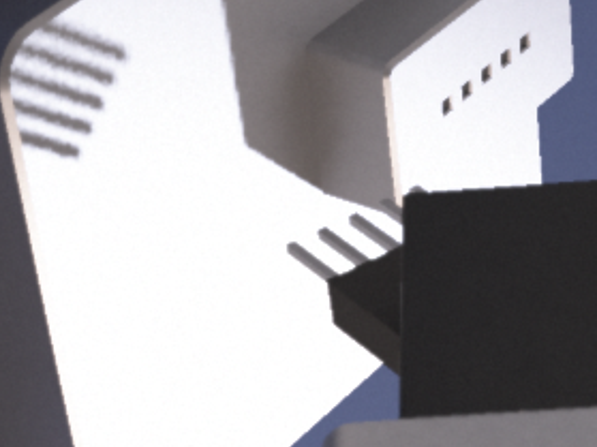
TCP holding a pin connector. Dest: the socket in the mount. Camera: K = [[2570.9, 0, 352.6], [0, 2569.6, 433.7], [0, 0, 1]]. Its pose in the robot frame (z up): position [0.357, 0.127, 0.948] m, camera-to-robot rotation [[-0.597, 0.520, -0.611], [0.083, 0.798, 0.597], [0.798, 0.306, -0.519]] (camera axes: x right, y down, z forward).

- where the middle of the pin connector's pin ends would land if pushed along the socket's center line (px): (319, 207)

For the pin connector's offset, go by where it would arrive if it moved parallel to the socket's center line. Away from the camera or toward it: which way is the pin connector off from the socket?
toward

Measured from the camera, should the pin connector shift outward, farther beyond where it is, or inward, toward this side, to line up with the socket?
Outward

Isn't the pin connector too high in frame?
No

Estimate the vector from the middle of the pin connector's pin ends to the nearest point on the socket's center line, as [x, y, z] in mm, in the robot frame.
[-20.4, -0.4, 0.0]
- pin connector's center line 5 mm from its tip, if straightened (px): (412, 237)

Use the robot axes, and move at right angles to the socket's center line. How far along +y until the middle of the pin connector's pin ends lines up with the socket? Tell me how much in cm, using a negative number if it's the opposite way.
-0.04
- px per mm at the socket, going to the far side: 7.0
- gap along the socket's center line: 0.29 cm

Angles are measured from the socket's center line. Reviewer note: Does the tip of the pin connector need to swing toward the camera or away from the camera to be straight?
The tip needs to swing 17.0° toward the camera.

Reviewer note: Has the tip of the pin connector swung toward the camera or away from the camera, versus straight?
The tip has swung 17.0° away from the camera.

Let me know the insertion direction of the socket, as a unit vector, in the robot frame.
[0.00, 0.00, -1.00]
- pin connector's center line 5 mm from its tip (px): (393, 247)
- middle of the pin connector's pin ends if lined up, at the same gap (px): (519, 83)
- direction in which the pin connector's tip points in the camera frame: [-0.54, -0.45, 0.71]
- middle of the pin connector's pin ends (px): (352, 218)

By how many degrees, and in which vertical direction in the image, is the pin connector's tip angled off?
10.6° up

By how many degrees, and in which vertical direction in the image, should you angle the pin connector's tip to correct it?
10.6° down
